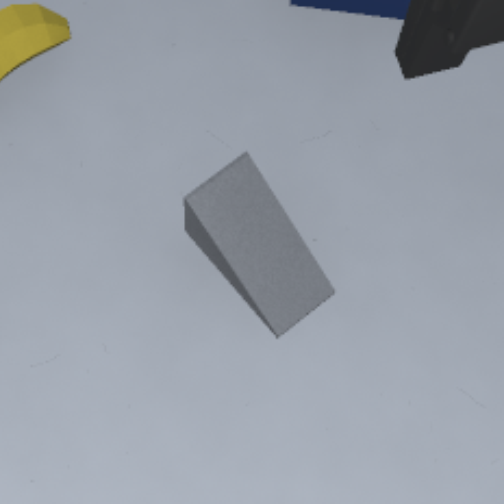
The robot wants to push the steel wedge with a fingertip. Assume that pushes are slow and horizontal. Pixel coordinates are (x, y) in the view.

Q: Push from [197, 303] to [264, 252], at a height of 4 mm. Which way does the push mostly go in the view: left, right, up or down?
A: right

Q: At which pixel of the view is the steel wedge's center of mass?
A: [247, 236]

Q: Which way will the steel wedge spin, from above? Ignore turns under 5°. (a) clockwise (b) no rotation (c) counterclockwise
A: c
